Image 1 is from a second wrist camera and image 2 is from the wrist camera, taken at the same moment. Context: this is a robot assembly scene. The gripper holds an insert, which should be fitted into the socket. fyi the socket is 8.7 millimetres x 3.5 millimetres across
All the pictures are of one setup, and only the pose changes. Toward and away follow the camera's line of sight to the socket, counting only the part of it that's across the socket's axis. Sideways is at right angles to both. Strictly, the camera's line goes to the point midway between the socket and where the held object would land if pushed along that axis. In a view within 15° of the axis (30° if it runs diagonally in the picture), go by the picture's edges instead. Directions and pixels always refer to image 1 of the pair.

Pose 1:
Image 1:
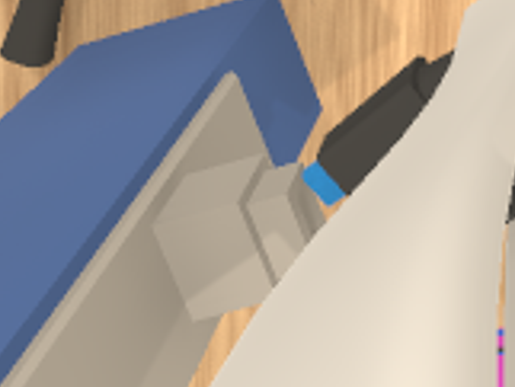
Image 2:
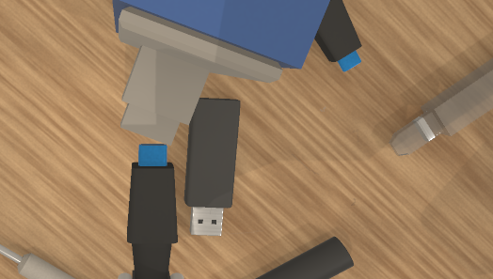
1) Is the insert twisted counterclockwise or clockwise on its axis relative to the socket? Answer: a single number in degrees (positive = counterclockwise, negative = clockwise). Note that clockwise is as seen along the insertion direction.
0

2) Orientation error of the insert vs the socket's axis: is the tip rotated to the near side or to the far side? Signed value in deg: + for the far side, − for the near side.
+10

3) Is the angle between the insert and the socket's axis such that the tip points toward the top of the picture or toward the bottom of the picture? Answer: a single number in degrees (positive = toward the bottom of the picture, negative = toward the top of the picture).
+18

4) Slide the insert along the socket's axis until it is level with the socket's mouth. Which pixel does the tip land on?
[304, 191]

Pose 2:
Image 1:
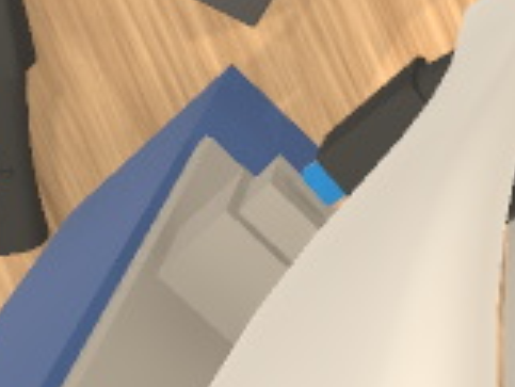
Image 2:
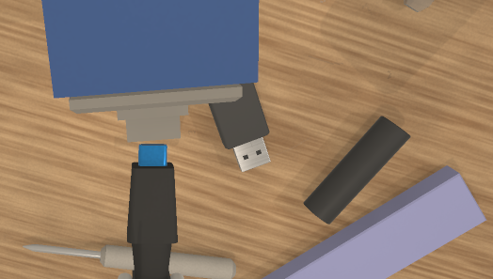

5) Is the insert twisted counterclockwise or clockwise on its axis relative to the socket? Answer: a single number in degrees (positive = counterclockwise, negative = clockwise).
0

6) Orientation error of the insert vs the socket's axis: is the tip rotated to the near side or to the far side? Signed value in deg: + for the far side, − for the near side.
+6

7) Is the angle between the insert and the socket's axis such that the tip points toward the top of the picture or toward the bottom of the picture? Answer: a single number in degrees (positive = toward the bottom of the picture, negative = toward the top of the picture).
-7

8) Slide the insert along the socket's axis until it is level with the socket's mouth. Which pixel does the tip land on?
[305, 198]

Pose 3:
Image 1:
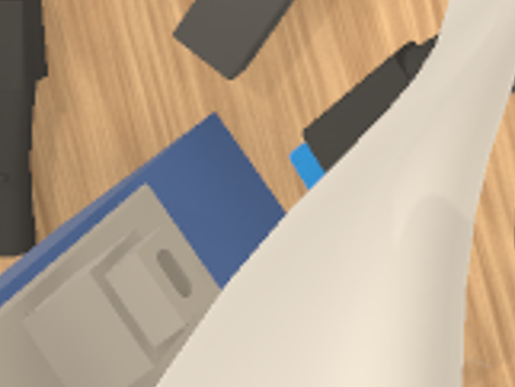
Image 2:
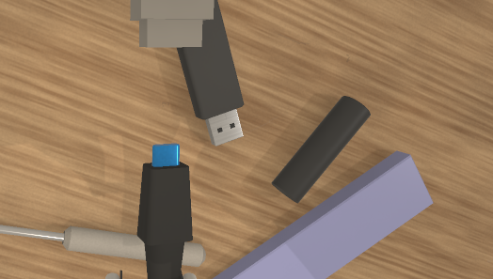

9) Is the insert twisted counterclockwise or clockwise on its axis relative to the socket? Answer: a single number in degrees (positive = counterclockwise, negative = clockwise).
-6

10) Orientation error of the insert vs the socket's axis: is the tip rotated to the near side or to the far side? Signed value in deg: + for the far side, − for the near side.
0

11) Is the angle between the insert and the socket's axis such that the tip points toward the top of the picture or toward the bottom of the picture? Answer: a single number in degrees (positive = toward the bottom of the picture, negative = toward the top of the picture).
0

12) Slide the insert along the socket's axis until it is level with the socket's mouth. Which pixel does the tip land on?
[184, 258]

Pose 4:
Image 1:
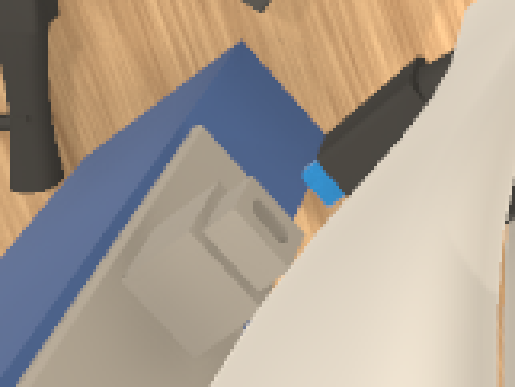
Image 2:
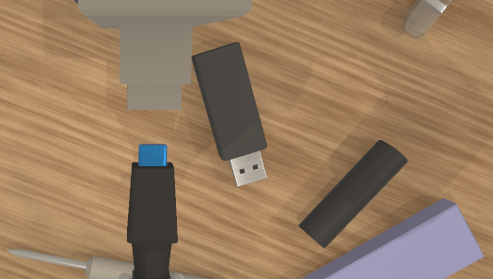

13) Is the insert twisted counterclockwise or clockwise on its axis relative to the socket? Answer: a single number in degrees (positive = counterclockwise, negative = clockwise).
0

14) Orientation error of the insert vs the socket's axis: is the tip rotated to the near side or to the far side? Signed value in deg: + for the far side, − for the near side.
0

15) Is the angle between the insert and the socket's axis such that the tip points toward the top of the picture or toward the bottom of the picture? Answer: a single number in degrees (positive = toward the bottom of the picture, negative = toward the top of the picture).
0

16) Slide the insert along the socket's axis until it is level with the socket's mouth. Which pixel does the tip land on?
[270, 221]
